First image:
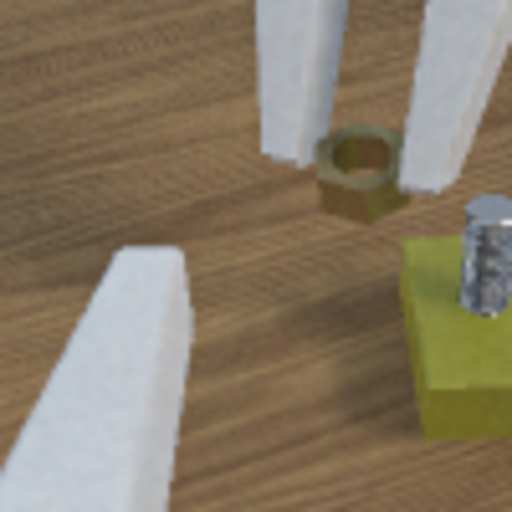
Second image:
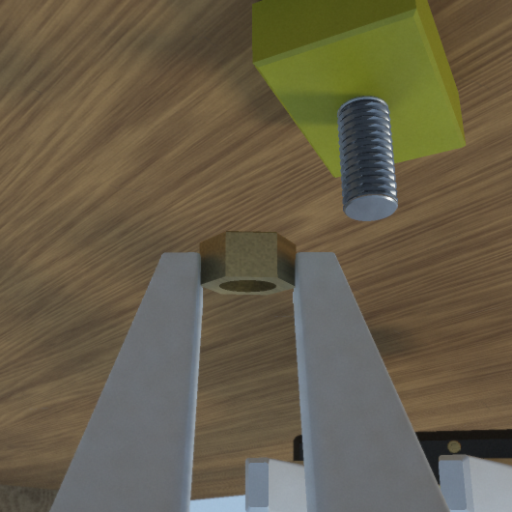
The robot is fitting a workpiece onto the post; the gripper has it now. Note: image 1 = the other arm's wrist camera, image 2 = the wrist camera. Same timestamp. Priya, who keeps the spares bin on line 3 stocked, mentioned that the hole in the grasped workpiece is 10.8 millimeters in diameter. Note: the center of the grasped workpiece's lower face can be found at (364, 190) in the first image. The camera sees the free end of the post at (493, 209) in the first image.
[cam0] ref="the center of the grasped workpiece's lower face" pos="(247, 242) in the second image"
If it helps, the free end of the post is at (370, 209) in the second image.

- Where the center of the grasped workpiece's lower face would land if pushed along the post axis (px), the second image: (247, 228)
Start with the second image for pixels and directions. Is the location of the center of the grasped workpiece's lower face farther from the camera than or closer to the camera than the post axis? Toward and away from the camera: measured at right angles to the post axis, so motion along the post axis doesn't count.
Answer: Farther
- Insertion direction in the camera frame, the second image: [0.02, -0.92, 0.39]
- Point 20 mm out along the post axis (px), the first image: (502, 114)
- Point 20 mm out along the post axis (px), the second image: (378, 313)
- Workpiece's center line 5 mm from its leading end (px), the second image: (247, 268)
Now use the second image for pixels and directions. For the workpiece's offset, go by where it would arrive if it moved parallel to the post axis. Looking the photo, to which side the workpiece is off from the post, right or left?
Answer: Left
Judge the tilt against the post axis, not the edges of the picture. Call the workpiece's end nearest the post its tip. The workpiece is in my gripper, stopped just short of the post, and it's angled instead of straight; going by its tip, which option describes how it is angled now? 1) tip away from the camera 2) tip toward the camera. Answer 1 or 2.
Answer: 2
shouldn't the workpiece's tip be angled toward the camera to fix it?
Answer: no
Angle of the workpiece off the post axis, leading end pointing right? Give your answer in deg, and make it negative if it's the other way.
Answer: +1
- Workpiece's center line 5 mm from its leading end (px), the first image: (362, 169)
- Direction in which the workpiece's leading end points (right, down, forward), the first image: [0.09, 0.65, 0.75]
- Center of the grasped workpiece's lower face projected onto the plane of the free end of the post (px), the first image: (364, 203)
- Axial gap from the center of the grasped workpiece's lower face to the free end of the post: 0.31 cm
